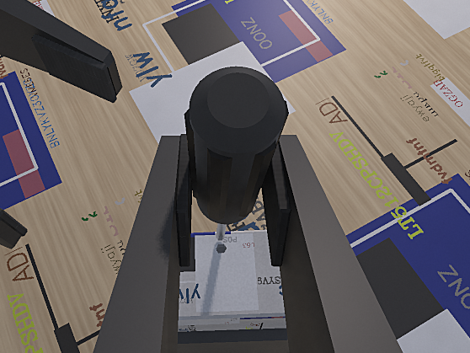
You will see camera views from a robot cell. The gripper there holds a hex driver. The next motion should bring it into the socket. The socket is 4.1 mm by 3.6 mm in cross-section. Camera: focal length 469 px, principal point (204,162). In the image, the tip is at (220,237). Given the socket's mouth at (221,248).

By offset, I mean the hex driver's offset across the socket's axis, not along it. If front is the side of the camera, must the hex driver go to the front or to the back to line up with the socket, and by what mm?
To the front, 4.2 mm.
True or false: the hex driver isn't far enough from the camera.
False
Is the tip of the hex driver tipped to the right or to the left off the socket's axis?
left
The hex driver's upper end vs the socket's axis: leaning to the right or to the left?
right
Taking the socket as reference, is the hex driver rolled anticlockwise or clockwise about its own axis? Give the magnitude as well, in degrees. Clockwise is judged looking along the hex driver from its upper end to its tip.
Hard to tell from this view: somewhere between 27° clockwise and 2° anticlockwise. A closer look or another angle would help.
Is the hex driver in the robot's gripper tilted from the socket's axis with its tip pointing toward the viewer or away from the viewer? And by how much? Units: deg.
away, 8°
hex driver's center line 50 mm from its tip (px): (224,203)
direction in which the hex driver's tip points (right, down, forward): [0.01, 0.34, 0.94]
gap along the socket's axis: 0.0013 m
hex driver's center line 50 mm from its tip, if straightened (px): (216,179)
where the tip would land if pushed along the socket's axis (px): (220,238)
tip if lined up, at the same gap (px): (221,247)
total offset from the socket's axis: 0.0042 m
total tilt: 9°
